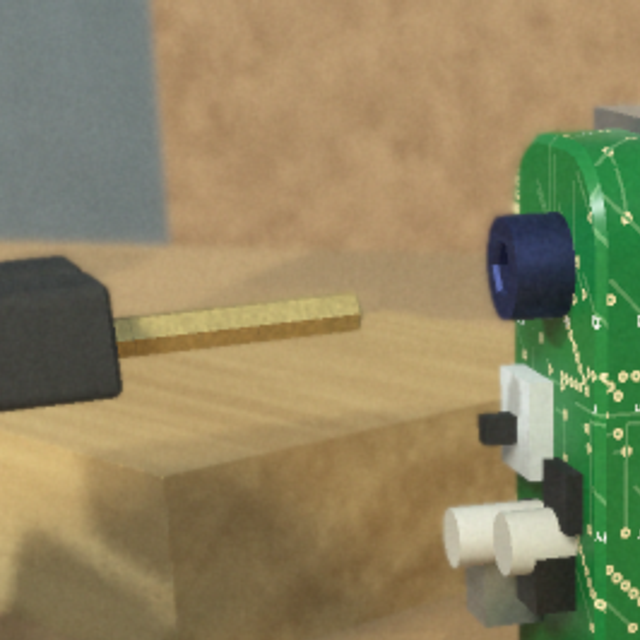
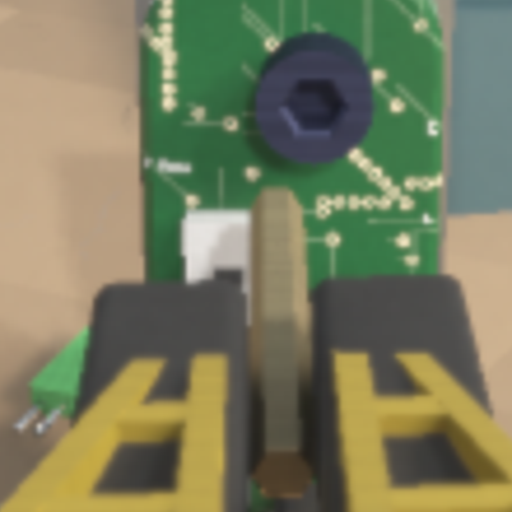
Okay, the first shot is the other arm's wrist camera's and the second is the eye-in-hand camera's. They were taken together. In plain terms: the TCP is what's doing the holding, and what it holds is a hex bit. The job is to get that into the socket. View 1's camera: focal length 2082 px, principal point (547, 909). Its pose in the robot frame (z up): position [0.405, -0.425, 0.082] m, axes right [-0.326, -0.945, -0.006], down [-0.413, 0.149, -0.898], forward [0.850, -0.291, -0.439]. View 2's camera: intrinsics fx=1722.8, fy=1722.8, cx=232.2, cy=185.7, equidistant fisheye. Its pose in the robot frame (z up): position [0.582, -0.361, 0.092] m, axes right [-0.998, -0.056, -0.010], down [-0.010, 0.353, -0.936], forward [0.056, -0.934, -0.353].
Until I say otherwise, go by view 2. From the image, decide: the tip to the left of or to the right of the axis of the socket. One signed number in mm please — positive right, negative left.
-2
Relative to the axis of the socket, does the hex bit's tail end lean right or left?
right
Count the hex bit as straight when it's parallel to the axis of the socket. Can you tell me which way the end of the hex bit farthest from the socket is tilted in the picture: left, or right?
Right
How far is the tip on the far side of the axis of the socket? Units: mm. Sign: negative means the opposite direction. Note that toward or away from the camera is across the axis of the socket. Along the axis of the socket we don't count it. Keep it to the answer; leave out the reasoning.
3
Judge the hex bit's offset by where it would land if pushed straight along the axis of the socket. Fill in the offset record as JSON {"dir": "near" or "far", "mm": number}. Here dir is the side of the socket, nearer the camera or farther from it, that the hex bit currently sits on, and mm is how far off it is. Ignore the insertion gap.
{"dir": "far", "mm": 3}
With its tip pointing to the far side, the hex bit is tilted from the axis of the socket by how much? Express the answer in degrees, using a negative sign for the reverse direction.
-2
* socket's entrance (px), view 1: (501, 268)
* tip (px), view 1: (356, 310)
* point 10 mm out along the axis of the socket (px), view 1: (389, 275)
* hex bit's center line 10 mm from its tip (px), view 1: (244, 323)
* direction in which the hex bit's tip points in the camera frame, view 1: [0.93, -0.20, 0.31]
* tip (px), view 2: (276, 208)
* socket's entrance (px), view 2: (314, 108)
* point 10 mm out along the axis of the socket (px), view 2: (312, 153)
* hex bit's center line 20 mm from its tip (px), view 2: (279, 347)
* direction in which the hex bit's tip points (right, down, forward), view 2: [0.01, -0.39, 0.92]
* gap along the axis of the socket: 12 mm
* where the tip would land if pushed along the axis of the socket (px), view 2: (281, 148)
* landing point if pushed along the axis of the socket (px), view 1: (493, 301)
